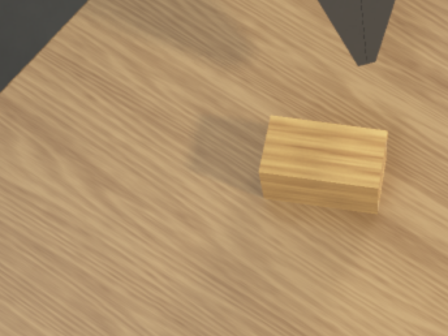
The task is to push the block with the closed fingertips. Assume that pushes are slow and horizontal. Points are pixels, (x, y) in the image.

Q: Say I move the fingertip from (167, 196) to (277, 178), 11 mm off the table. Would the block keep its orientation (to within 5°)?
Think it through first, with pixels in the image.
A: In the image, it goes mostly right.
The center of mass is at (324, 165). Projected to the push's height, it's at (325, 169).
The push's line passes through the center of mass.
Pushing right, through the center of mass, slides it with almost no turn.
Answer: Yes
